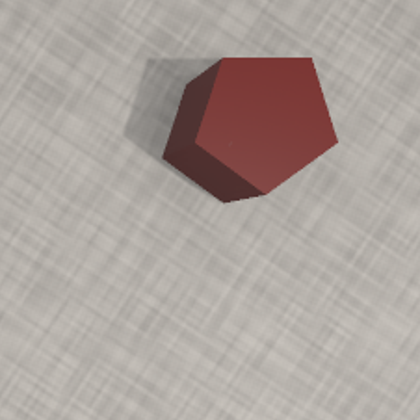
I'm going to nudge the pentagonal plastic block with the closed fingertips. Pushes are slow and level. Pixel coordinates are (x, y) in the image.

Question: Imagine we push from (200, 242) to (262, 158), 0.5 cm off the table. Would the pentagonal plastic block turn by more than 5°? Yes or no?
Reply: Yes
